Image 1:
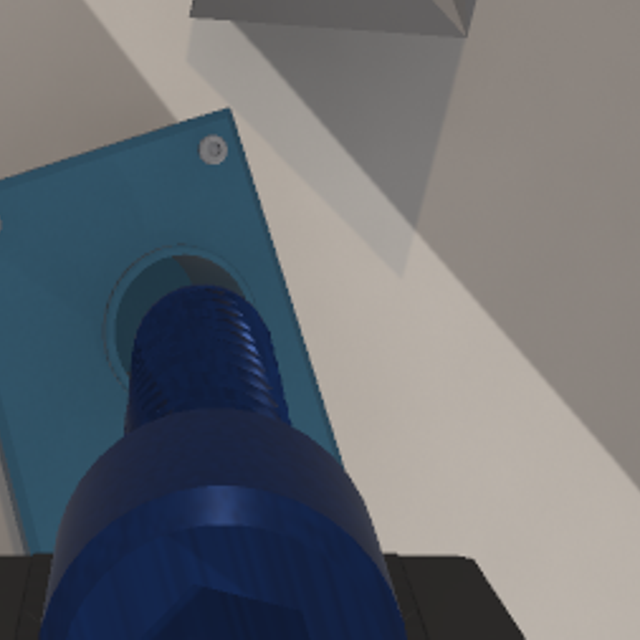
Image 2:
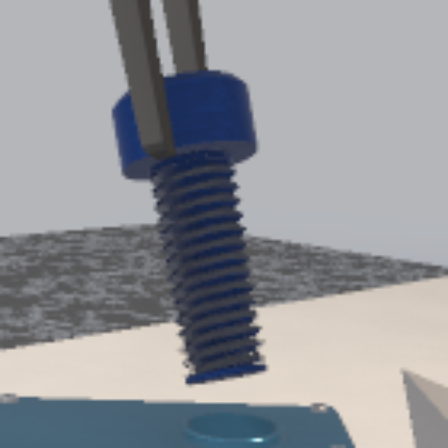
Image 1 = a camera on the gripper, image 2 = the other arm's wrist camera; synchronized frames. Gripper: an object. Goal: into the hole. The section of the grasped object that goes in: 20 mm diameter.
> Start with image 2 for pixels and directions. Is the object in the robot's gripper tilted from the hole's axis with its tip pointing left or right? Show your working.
Tip at (226, 377)
50 mm back along its center line: (189, 156)
If it were straight, that would be at (238, 146)
The difference has a component of 50.6 px left
At about 4.58 px/mm, that's 50.6 / 4.58 = 11.0 mm
Its back end leans asin(11.0 / 50) = 13° that way, so its tip points right
Answer: Right
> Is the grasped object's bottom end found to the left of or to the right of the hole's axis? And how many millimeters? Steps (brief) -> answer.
Tip at (226, 377), hole at (232, 425)
Gap along the axis ≈ 11.0 mm
Pushed straight in, it lands at (224, 424)
Its miss has a component of 7.6 px left
Scale that way ≈ 4.33 px/mm
Offset = 7.6 / 4.33 = 1.8 mm
Answer: Left, 1.8 mm
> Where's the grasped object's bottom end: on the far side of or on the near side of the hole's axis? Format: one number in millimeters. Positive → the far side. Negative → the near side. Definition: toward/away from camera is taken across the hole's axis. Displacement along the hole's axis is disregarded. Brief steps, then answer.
Image 2: tip at (226, 377), hole at (232, 425)
Image 1: tip at (202, 351), hole at (184, 328)
Let g be the gap along the axis, d the offset away from image 2's camera, and s the offset to the right in image 2
s ≈ -1.8 mm
In image 2 it looks 10.7 mm out along the axis: 0.96 g + 0.28 d = 10.7
In image 1 it looks 3.4 mm out along the axis: 0.25 g - 0.77 d - 0.59 s = 3.4
Solving: g = 11.0 mm, d = 0.5 mm
Answer: 0.5
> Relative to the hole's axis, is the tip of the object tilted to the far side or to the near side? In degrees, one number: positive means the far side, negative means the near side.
-16
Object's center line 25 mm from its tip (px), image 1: (208, 443)
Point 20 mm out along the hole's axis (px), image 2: (236, 339)
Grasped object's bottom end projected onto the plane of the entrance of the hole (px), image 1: (183, 342)
